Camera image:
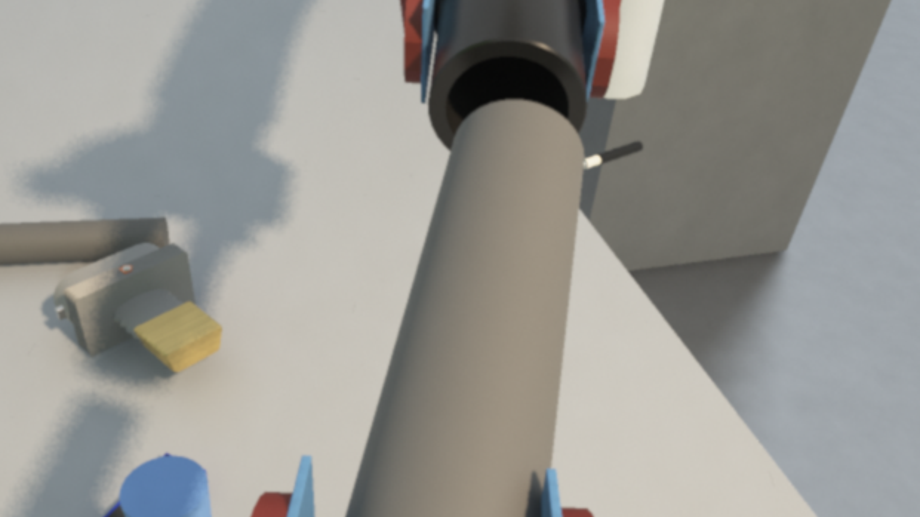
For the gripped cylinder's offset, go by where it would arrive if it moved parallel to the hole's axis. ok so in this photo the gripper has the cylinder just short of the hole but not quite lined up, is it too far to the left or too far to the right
too far to the right
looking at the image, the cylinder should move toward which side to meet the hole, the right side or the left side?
the left side
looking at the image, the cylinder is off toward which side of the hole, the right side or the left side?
the right side
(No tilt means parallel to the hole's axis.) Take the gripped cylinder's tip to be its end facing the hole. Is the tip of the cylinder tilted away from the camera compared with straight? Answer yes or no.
yes
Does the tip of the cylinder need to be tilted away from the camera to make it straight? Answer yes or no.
no
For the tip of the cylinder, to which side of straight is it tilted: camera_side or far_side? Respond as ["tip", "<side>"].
["tip", "far_side"]
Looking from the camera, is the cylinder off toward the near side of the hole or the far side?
Near side
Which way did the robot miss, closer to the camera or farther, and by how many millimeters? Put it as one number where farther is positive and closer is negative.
-2.2 mm
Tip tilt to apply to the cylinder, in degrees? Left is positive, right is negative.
+6°
